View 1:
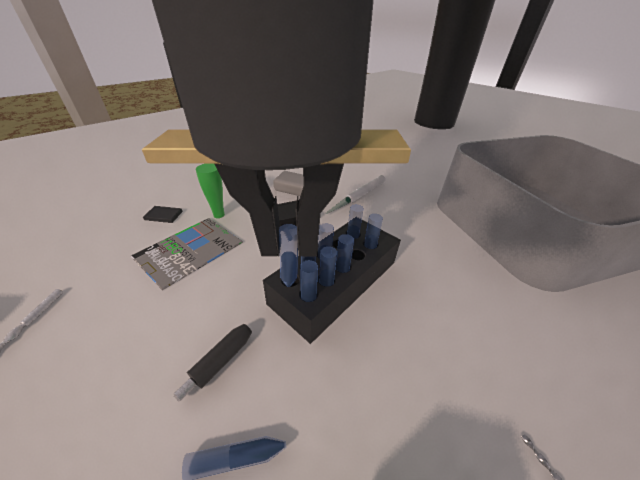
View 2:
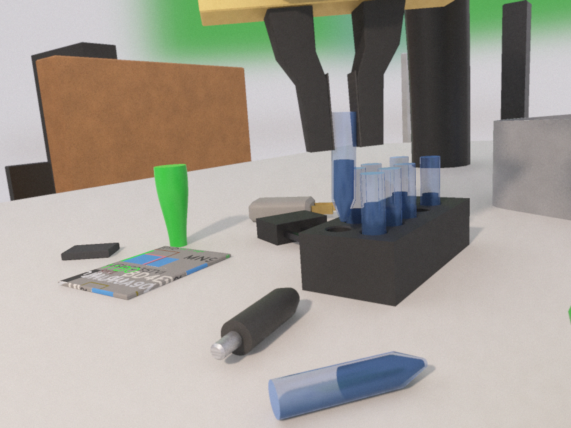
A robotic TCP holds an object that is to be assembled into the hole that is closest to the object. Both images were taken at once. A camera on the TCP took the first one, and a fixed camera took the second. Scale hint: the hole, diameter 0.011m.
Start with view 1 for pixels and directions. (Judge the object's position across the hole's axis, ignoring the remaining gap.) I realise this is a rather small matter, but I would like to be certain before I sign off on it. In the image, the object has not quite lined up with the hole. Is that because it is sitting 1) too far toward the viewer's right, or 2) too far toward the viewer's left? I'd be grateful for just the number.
2
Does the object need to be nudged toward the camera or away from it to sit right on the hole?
Away from it
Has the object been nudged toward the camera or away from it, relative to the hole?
Toward it
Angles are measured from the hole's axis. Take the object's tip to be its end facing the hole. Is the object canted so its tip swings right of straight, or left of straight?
Left
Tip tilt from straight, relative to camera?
2° away from the camera.
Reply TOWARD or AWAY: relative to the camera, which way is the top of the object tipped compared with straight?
TOWARD
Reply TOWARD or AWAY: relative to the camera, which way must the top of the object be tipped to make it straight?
AWAY
